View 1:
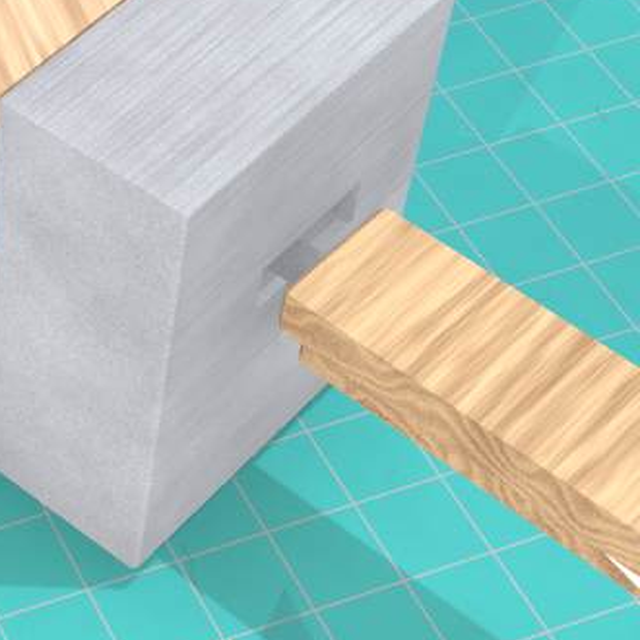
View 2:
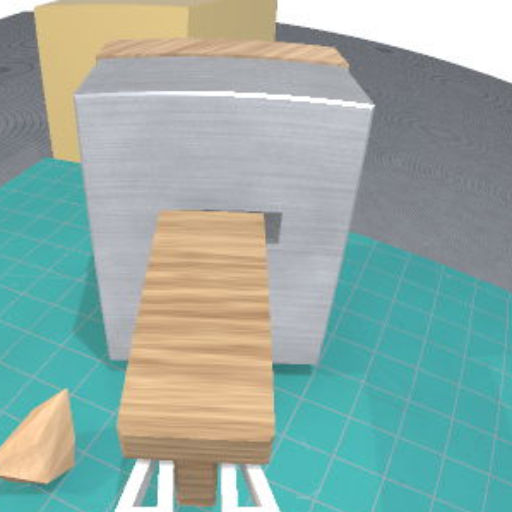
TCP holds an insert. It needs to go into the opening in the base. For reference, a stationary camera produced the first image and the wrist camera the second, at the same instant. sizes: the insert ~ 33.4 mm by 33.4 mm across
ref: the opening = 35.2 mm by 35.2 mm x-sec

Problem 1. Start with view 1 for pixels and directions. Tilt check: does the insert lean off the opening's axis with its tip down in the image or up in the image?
Up
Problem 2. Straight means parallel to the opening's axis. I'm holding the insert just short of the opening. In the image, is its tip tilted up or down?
Up
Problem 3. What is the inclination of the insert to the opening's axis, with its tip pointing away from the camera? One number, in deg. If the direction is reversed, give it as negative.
0
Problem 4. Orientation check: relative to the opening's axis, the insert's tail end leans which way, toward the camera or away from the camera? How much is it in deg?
0 deg
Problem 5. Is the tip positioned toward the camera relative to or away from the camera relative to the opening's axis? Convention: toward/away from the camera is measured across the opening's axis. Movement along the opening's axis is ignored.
Toward
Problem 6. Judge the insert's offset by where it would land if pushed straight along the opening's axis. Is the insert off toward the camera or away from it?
toward
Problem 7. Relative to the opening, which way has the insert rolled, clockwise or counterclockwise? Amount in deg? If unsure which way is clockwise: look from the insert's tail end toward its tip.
1 deg counterclockwise
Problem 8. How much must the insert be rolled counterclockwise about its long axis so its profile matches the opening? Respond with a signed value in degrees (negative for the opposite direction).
-1
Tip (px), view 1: (320, 297)
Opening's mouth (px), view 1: (301, 279)
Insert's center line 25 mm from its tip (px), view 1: (418, 363)
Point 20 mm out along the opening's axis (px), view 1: (379, 327)
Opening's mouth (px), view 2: (228, 251)
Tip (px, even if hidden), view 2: (211, 250)
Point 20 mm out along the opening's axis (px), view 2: (230, 285)
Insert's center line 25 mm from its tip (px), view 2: (207, 297)
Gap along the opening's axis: 9 mm
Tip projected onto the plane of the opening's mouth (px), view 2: (211, 236)
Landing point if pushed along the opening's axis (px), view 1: (287, 276)
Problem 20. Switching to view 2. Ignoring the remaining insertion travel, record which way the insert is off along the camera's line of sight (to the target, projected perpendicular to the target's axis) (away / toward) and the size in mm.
Toward, 7 mm
